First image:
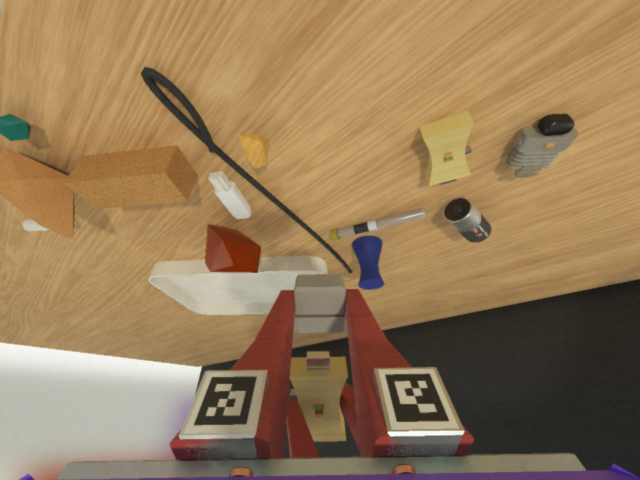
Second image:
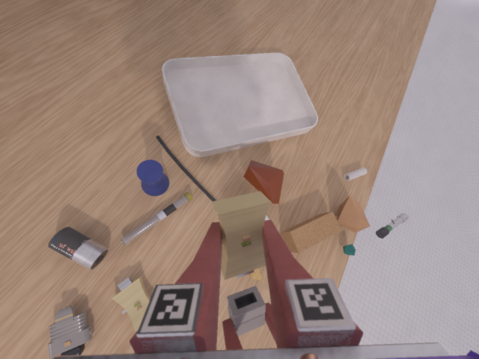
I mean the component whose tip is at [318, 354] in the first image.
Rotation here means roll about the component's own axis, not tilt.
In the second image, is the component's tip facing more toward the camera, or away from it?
away

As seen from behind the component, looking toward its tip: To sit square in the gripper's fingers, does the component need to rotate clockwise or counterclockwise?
clockwise
